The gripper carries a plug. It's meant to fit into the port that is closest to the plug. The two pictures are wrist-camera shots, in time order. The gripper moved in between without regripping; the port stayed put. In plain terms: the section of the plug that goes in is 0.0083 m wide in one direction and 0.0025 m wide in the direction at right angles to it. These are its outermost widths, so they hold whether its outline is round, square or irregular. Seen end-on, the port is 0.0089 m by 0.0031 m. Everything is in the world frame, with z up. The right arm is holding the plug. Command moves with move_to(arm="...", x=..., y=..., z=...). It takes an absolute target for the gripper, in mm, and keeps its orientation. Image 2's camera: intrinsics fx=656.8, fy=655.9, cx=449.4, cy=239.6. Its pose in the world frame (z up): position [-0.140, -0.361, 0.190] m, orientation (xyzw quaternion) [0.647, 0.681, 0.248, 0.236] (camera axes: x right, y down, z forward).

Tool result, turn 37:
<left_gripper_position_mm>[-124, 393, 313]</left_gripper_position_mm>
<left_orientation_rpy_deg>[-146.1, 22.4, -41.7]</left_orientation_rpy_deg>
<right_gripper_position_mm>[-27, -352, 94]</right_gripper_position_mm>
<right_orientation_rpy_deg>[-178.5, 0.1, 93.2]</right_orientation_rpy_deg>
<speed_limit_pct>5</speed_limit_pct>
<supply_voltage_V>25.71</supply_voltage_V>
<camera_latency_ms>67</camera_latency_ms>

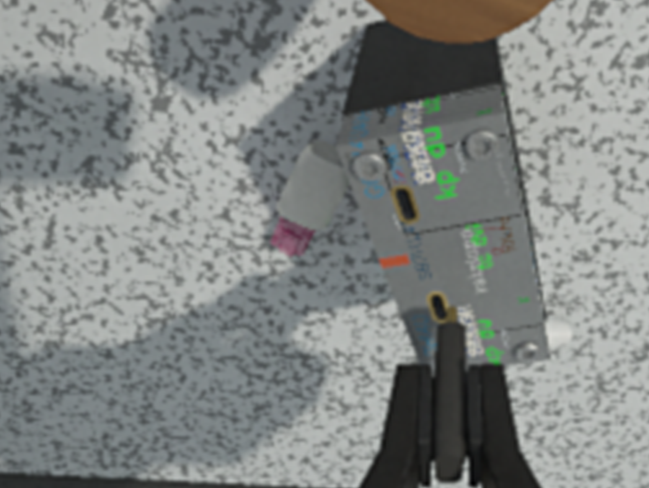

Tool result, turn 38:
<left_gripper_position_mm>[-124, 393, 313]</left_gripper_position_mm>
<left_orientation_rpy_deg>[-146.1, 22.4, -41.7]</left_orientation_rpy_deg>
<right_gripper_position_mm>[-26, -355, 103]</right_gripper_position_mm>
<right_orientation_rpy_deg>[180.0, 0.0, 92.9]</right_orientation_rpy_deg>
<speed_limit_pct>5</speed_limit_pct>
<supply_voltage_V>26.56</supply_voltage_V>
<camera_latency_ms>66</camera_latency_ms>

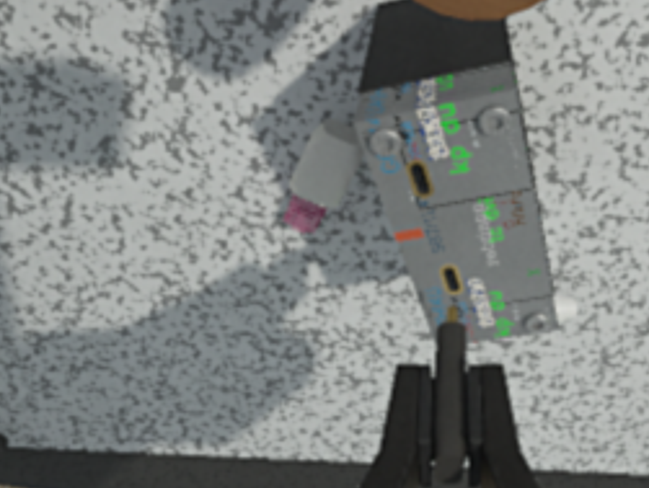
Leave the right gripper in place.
move_to(arm="right", x=-26, y=-355, z=103)

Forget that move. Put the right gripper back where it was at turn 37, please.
move_to(arm="right", x=-27, y=-352, z=94)

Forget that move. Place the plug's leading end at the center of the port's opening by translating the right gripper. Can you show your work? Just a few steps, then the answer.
Now at [-26, -355, 103]
Move by [0, 0, -13]
x: -26 + 0 = -26
y: -355 + 0 = -355
z: 103 - 13 = 90
Answer: move_to(arm="right", x=-26, y=-355, z=90)
